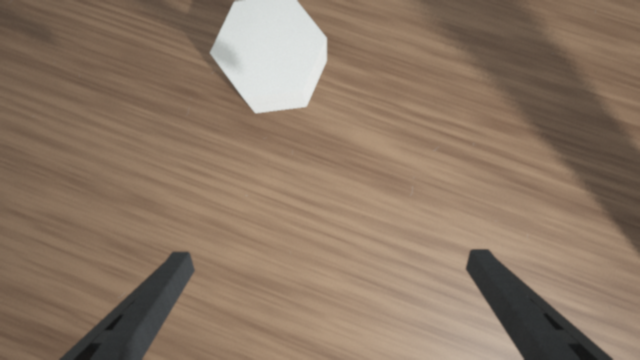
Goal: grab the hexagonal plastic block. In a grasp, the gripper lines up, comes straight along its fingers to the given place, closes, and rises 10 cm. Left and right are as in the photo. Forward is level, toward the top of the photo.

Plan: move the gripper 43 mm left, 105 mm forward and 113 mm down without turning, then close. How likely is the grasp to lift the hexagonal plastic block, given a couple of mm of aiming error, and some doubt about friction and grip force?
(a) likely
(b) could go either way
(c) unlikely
b
